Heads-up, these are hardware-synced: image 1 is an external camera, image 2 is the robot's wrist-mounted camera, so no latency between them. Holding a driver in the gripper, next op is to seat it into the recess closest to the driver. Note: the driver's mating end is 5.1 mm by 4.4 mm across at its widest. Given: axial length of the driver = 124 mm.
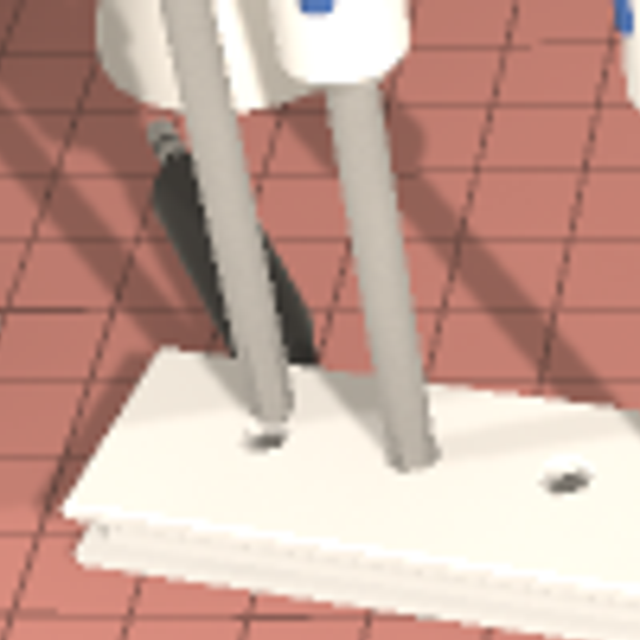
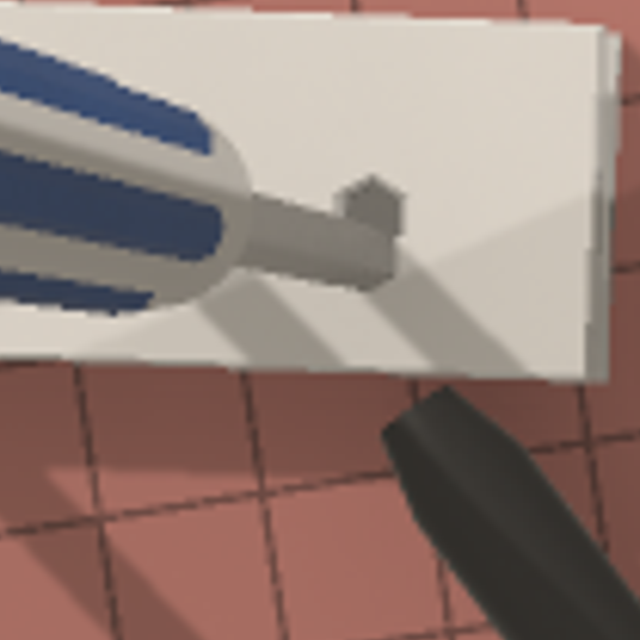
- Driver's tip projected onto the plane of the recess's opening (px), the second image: (370, 259)
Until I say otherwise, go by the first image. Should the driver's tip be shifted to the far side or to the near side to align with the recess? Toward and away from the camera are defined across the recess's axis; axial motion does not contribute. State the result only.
Near side
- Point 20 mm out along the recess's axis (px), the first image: (227, 266)
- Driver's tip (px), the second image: (369, 259)
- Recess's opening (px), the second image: (370, 217)
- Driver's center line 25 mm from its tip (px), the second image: (275, 236)
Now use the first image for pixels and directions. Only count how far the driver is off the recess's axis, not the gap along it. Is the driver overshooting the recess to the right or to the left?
right
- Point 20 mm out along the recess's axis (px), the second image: (298, 199)
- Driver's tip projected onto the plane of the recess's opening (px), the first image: (273, 414)
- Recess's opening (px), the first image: (263, 433)
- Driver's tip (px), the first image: (273, 412)
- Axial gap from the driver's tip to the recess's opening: 0 mm
